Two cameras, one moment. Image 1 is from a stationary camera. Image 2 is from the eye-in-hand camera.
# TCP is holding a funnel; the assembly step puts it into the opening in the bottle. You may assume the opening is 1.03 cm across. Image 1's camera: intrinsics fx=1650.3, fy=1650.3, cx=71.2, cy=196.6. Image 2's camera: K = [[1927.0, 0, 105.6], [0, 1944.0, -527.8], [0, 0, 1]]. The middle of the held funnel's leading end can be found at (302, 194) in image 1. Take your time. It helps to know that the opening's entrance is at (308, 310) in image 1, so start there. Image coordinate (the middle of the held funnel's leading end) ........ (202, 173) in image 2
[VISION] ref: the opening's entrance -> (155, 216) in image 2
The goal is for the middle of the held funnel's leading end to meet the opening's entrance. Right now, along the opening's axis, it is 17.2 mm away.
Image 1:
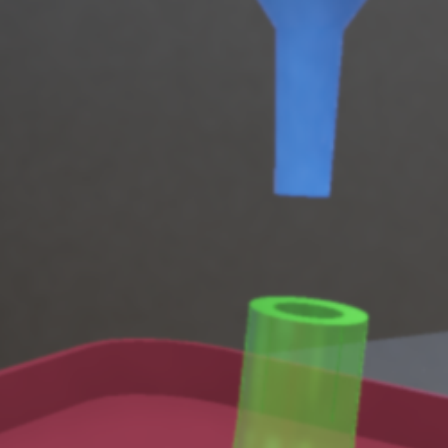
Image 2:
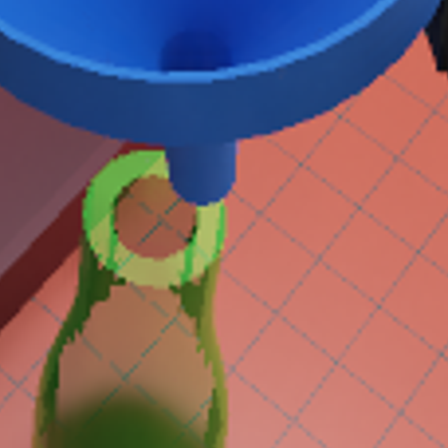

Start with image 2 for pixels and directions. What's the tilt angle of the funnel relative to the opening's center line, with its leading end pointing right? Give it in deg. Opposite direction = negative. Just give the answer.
6
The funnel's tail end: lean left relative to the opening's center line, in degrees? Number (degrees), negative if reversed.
6
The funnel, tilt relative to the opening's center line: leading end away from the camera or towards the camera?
away
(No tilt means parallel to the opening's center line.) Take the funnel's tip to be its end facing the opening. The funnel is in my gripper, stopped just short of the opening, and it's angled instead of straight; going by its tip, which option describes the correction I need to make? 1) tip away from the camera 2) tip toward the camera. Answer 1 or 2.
2
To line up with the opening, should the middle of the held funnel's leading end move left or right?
left
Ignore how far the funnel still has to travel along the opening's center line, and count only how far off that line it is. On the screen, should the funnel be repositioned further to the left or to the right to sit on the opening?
It should be repositioned further to the left.
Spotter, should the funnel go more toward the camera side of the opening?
No
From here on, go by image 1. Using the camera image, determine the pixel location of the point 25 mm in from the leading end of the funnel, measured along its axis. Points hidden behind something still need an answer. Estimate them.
(310, 14)
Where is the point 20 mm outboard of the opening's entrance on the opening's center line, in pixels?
(323, 172)
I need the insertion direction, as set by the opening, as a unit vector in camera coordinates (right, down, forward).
[-0.09, 0.99, 0.15]
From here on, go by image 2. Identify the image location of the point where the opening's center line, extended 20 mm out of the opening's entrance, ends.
(166, 124)
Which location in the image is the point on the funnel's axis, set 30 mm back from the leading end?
(192, 24)
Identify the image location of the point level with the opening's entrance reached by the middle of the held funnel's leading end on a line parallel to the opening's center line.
(190, 251)
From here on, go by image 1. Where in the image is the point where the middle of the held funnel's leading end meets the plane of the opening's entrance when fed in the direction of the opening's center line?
(288, 315)
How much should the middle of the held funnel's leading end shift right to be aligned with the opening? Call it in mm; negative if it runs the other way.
2.7
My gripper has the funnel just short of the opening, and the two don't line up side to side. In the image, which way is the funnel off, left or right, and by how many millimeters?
Left, 2.7 mm
